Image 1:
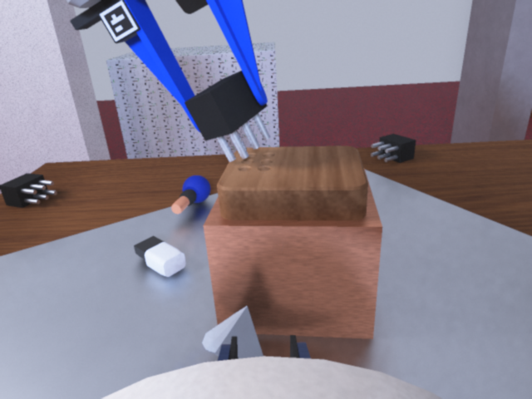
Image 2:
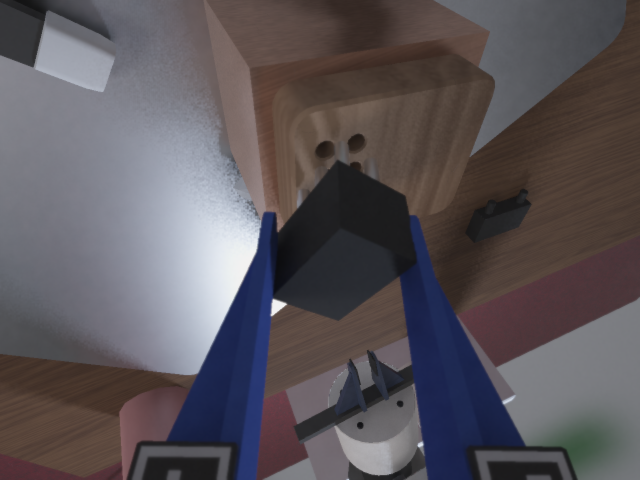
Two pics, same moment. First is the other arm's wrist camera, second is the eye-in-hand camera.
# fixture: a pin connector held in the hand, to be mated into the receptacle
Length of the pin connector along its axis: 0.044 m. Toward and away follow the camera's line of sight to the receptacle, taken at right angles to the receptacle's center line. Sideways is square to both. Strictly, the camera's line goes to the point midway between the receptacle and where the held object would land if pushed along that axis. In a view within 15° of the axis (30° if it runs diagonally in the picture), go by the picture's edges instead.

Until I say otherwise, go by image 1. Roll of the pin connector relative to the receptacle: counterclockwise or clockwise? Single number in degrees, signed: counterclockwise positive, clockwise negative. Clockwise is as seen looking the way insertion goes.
-30.8
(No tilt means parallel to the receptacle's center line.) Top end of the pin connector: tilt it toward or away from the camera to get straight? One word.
toward
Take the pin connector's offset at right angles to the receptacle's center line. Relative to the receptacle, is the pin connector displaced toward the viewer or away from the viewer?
Away from the viewer
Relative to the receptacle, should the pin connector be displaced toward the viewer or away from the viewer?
Toward the viewer
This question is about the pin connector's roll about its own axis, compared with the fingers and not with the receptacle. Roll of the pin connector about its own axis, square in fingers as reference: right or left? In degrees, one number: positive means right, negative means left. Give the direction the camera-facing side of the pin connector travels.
-30.8
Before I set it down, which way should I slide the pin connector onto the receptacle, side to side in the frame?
Right
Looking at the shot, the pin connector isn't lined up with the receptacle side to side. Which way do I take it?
Right
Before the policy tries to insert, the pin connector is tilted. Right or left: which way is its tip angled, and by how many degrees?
Right, 22.6 degrees
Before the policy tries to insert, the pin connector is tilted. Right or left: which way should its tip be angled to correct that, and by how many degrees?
Left, 22.6 degrees
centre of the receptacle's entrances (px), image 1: (257, 161)
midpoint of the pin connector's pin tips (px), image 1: (250, 149)
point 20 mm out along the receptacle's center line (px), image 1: (255, 130)
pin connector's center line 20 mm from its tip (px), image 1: (235, 120)
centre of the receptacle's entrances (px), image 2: (339, 174)
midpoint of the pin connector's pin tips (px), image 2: (336, 178)
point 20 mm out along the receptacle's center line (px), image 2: (363, 208)
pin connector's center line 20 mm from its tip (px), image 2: (337, 219)
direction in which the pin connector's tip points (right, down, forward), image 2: [0.01, -0.75, 0.66]
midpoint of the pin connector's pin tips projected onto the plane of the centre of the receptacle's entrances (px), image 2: (328, 167)
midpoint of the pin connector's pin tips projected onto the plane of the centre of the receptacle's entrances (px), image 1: (250, 159)
